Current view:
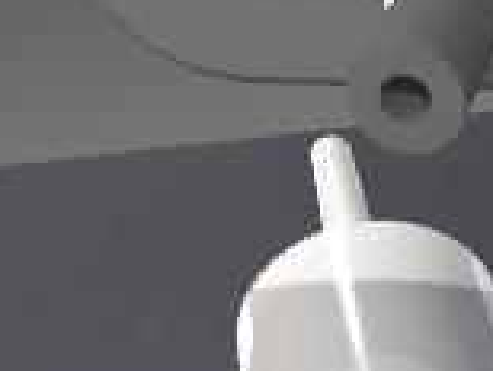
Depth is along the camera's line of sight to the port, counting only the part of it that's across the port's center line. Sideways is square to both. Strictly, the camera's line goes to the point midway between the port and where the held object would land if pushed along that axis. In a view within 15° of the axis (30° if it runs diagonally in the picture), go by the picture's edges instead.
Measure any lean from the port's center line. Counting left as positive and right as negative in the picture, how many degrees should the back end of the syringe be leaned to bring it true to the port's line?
21°
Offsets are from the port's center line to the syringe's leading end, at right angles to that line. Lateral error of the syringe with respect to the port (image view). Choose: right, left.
Left
